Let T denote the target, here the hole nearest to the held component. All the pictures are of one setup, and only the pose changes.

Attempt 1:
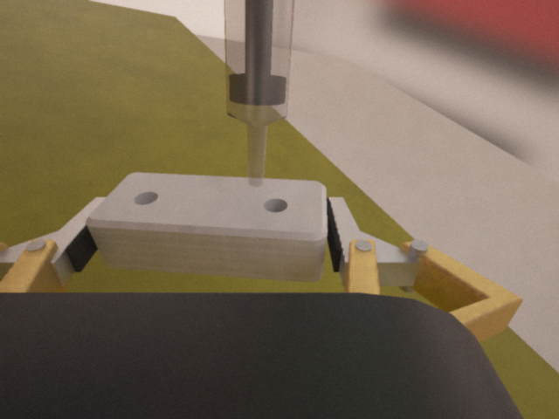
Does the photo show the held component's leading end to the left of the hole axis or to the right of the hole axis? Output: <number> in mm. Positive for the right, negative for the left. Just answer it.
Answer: -5.8

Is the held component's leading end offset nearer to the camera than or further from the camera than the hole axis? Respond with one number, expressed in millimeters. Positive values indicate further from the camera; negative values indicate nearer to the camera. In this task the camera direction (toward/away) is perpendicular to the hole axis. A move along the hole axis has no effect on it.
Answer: 1.3

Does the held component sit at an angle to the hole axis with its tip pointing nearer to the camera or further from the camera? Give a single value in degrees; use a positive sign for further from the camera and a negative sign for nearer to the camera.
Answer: -8

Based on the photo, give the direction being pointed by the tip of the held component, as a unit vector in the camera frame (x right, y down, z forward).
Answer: [-0.05, 0.88, 0.46]

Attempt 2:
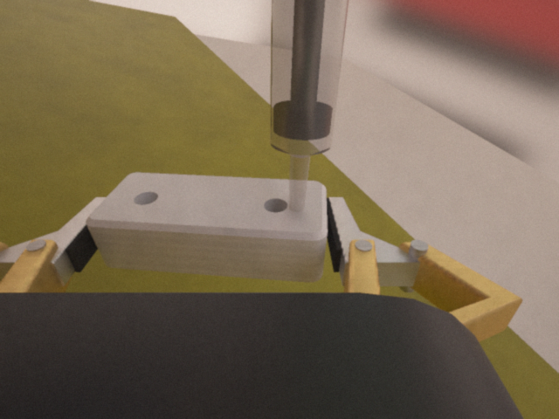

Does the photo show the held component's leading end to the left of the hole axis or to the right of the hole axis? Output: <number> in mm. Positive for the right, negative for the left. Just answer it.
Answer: 6.5

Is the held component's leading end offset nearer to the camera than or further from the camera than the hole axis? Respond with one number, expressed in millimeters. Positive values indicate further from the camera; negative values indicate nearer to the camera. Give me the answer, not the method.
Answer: -3.3

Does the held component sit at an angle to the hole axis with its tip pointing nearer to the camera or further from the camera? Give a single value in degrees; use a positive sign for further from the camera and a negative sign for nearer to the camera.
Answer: -4

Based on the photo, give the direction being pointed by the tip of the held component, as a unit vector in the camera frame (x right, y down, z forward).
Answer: [-0.02, 0.84, 0.54]
